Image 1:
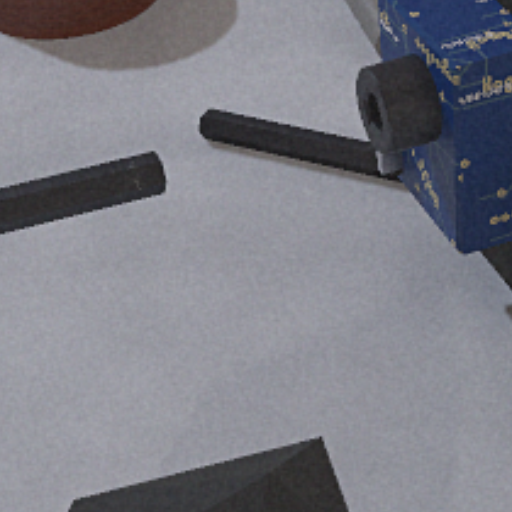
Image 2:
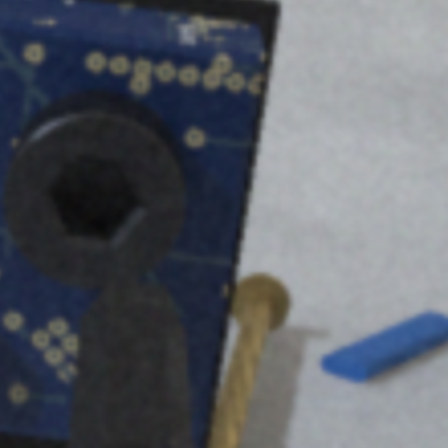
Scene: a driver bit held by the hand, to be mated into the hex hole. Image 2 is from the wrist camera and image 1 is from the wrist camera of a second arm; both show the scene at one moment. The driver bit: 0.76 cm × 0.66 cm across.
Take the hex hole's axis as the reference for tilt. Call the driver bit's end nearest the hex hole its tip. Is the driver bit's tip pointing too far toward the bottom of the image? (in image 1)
Yes
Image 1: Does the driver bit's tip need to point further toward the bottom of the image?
No
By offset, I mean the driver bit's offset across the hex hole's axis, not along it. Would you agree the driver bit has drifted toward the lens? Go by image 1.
Yes
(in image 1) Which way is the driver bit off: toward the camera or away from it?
Toward the camera, 4 mm.
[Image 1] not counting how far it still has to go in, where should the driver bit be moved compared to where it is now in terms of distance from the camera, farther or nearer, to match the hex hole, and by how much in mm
farther, 4 mm
